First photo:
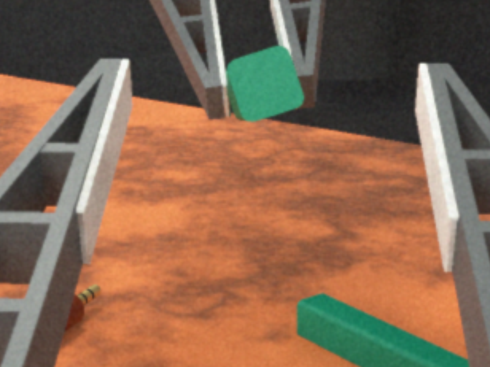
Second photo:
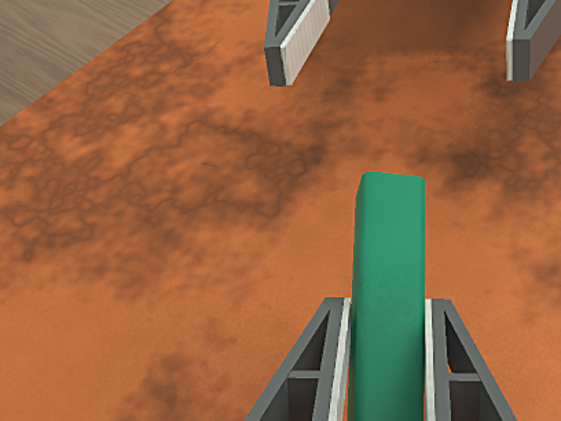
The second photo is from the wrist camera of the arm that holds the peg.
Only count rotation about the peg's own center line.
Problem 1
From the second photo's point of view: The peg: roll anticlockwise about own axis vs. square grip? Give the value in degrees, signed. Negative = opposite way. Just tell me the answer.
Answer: -11
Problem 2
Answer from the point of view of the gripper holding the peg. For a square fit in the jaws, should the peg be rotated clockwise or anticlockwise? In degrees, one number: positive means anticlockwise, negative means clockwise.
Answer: 11
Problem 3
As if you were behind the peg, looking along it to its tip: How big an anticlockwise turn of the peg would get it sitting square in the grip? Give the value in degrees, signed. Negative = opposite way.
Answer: 11
